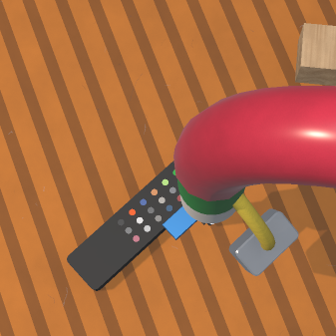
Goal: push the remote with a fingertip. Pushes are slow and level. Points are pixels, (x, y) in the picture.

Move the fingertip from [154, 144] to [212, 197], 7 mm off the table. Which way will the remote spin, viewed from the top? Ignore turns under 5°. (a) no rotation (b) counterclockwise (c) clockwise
c
